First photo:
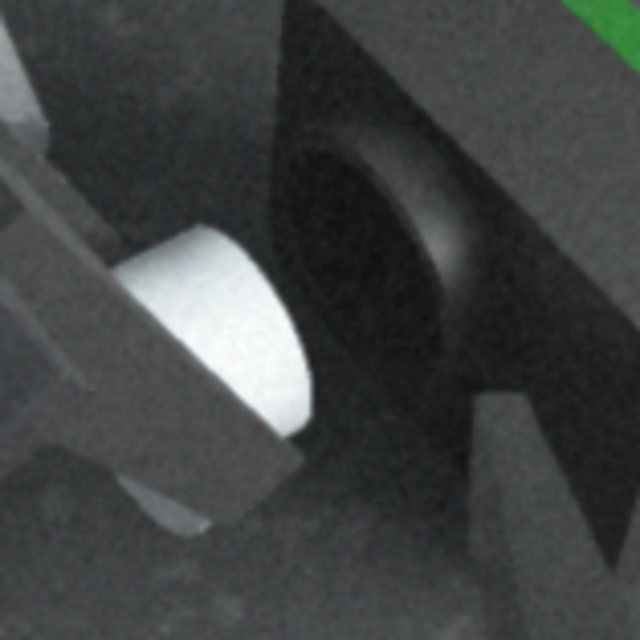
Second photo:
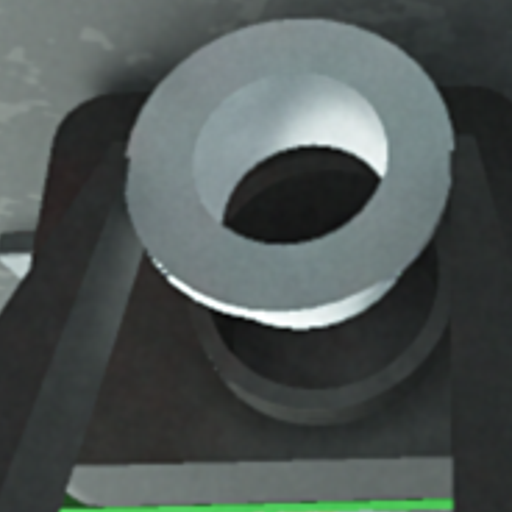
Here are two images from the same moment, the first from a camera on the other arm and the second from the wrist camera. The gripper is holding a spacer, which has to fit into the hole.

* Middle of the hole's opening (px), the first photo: (361, 265)
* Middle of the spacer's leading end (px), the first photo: (244, 328)
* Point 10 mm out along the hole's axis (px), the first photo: (306, 295)
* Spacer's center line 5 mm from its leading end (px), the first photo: (215, 344)
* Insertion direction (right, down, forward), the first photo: [0.82, -0.42, 0.38]
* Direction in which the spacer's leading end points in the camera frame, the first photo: [0.82, -0.42, 0.38]
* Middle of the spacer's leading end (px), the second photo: (308, 221)
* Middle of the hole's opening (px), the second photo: (323, 274)
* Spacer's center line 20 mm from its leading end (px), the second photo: (291, 160)
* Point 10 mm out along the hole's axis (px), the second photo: (316, 250)
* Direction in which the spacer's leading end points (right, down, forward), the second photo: [0.00, 0.54, 0.84]
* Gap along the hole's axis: 21 mm
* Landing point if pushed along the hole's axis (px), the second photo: (323, 273)
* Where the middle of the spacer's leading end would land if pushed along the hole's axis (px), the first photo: (361, 265)
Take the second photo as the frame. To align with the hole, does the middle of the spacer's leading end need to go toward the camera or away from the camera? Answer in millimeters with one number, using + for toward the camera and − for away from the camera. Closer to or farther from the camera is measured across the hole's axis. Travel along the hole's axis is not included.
0
